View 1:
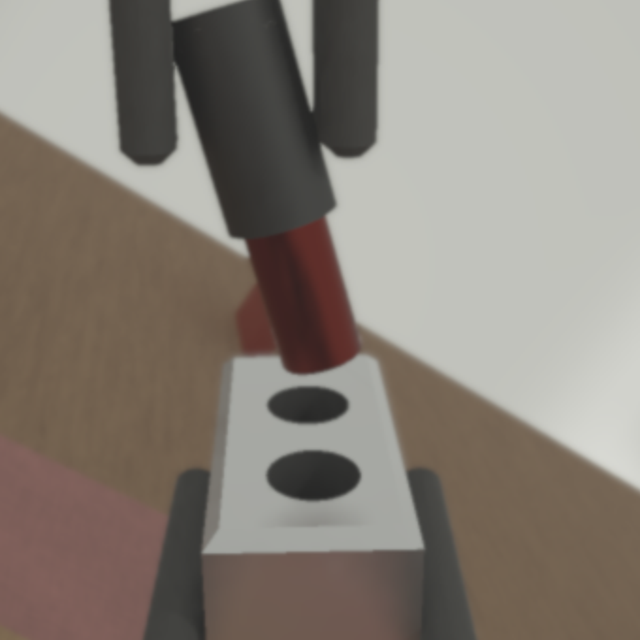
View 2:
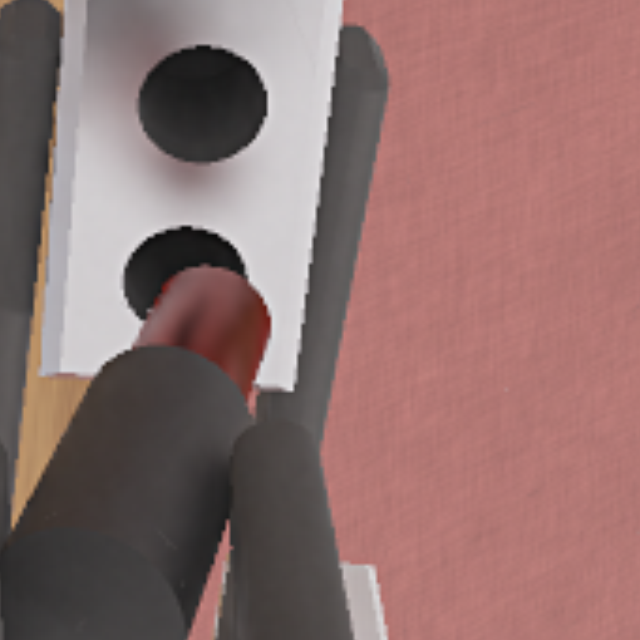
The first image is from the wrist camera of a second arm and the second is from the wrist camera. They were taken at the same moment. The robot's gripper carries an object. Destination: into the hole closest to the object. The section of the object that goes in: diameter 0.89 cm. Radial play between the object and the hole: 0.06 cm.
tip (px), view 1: (322, 357)
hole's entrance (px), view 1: (313, 474)
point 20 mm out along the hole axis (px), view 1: (312, 298)
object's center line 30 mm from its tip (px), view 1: (242, 80)
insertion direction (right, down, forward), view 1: [0.02, 0.94, 0.33]
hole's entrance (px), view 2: (185, 281)
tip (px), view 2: (213, 318)
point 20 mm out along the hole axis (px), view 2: (197, 429)
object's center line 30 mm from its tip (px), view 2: (114, 546)
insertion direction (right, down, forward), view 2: [0.01, -0.36, 0.93]
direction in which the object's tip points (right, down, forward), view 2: [0.26, -0.27, 0.93]
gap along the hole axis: 11.7 mm
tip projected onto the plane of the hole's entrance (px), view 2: (204, 238)
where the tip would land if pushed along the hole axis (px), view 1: (323, 454)
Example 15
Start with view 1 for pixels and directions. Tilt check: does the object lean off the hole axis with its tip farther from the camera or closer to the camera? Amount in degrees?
closer, 3 degrees
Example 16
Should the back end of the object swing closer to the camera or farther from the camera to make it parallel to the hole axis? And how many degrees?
closer, 3 degrees
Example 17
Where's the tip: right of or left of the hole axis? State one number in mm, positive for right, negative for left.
1.1
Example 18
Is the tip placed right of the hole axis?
yes
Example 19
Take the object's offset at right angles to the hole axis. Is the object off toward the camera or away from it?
away
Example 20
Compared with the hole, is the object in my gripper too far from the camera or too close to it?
It's too far from the camera.
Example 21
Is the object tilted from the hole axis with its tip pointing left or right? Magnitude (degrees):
right, 15 degrees
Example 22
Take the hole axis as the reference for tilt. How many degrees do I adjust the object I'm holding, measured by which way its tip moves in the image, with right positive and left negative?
-15°
